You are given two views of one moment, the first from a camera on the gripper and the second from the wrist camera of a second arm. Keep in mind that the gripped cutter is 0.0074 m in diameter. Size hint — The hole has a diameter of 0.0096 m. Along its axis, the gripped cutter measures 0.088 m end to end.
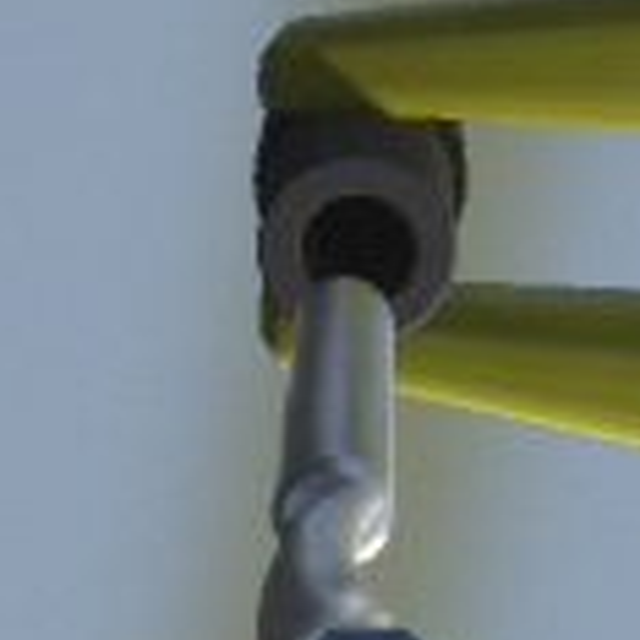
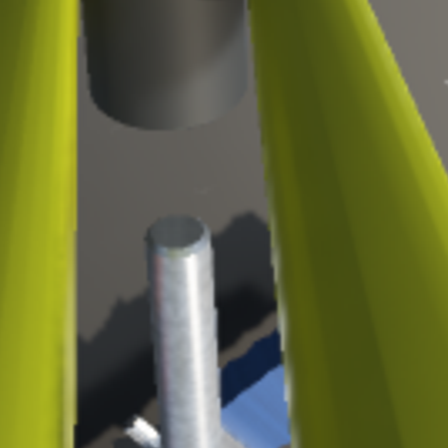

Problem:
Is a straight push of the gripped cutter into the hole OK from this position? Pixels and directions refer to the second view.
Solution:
Yes. It's lined up and straight, so push it straight in.
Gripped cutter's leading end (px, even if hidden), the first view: [343, 321]
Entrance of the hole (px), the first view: [357, 251]
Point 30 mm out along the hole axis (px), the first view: [351, 363]
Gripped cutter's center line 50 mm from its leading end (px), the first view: [327, 584]
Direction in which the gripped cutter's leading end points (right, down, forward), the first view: [0.00, -0.37, 0.93]
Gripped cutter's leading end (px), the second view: [177, 231]
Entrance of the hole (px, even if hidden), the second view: [168, 85]
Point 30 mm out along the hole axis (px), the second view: [182, 302]
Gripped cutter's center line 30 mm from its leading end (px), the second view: [190, 426]
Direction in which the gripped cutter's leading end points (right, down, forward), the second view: [-0.06, -0.85, -0.53]
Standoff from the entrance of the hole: 20.2 mm
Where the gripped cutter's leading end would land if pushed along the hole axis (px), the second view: [167, 81]
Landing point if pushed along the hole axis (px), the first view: [348, 249]
